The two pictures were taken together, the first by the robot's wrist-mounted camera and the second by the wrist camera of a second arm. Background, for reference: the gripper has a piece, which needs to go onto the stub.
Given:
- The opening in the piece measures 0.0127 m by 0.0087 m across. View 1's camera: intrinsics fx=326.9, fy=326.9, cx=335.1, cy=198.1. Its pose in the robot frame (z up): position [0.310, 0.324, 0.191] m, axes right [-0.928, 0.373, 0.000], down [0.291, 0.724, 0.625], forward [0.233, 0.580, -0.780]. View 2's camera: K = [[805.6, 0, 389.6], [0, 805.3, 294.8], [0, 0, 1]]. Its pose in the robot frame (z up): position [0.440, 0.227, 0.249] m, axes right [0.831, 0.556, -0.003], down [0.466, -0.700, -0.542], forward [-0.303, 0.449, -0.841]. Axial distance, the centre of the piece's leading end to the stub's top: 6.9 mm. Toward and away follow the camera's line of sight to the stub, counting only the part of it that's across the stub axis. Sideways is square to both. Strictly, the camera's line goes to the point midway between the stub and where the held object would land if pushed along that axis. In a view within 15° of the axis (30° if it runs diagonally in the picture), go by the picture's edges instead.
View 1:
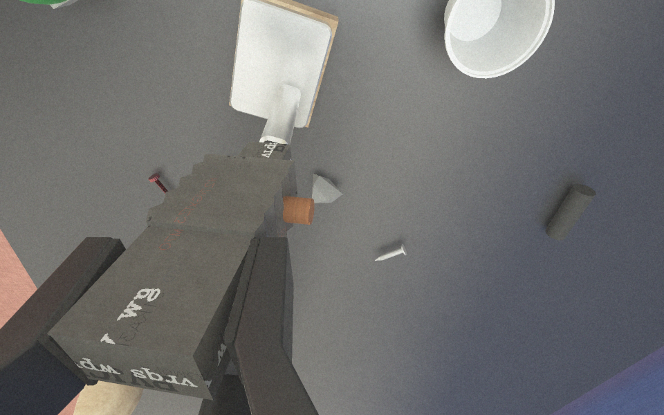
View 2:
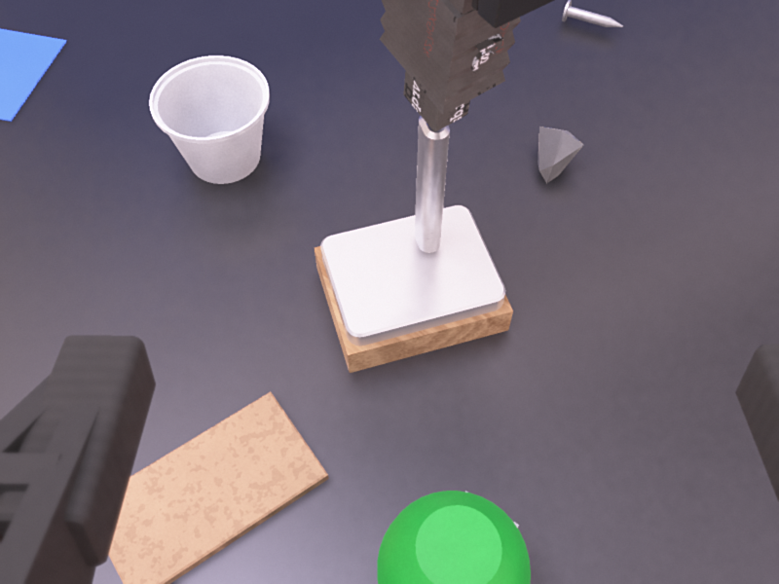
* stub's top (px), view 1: (273, 147)
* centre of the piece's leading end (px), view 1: (271, 157)
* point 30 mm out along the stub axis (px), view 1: (259, 195)
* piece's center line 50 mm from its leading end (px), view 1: (209, 251)
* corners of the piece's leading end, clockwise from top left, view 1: (248, 140), (290, 143), (293, 172), (252, 169)
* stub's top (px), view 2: (434, 121)
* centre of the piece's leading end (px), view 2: (435, 104)
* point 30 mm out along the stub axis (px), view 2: (439, 38)
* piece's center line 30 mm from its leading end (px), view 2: (446, 29)
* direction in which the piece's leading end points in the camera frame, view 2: [-0.04, 0.41, 0.91]
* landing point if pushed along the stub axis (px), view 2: (434, 121)
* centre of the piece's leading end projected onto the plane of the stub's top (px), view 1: (273, 147)

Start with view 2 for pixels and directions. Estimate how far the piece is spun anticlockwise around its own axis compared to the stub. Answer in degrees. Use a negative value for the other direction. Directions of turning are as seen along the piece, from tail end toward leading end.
17.5

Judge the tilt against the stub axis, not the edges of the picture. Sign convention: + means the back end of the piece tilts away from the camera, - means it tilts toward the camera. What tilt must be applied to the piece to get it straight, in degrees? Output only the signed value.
+8.5

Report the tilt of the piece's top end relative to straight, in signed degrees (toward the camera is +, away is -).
+8.5°

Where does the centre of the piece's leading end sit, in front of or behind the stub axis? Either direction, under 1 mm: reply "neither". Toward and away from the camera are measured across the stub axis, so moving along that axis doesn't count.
neither

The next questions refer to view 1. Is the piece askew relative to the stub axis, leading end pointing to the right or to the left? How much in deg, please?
right, 9.0 degrees
